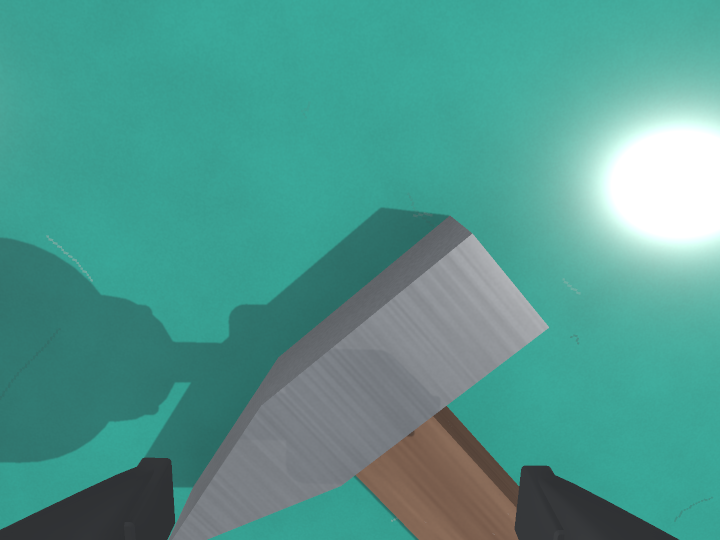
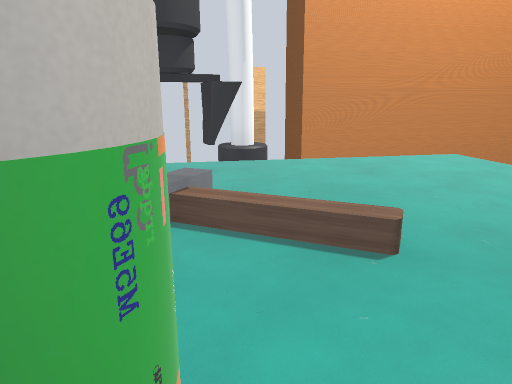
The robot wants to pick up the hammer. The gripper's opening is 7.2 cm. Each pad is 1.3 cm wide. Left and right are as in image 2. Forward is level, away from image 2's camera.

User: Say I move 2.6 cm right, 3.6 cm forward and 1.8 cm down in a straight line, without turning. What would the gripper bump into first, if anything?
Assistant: Nothing
